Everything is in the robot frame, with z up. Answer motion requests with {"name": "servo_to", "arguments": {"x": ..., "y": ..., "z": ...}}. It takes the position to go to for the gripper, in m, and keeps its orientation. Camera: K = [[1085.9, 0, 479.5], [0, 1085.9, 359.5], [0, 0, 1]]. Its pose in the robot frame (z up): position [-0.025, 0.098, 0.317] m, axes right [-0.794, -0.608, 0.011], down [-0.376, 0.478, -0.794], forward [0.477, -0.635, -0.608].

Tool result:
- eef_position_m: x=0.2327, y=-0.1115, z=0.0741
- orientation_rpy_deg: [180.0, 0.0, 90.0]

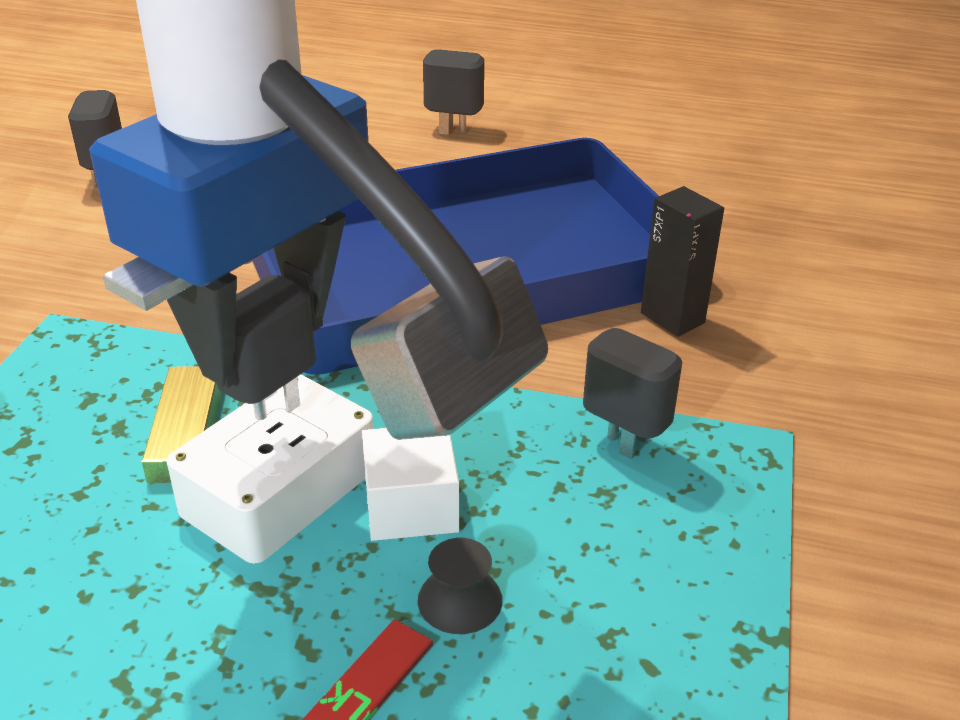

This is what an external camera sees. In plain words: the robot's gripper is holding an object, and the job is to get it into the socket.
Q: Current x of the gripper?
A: 0.2327

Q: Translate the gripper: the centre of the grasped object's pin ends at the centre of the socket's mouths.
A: {"name": "servo_to", "arguments": {"x": 0.2327, "y": -0.1115, "z": 0.0578}}
